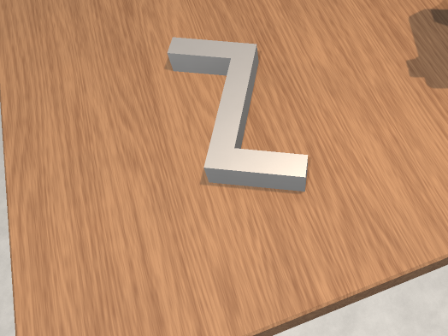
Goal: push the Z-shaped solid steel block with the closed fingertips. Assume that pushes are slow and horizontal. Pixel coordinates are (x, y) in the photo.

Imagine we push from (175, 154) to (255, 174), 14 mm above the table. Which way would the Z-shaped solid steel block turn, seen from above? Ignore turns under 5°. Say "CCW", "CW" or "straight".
CCW
